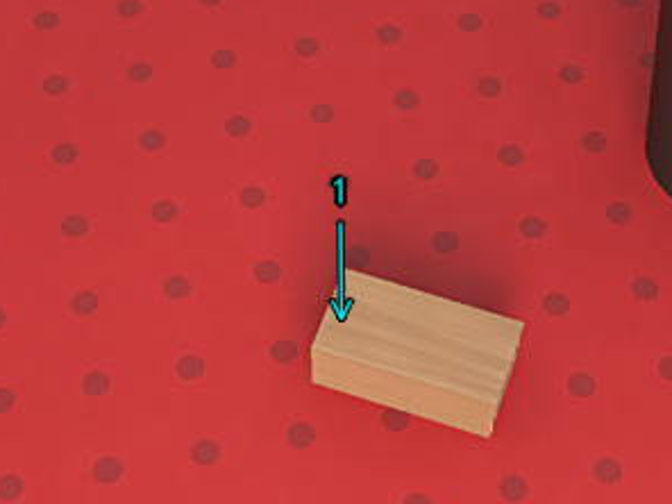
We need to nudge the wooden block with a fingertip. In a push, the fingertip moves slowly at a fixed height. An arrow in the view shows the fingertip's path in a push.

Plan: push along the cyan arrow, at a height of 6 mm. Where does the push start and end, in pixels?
From [340, 222] to [341, 318]

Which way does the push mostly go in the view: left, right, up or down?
down

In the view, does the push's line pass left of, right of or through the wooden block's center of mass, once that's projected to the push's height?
Left of it

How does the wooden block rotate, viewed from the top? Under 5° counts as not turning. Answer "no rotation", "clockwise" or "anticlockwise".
anticlockwise
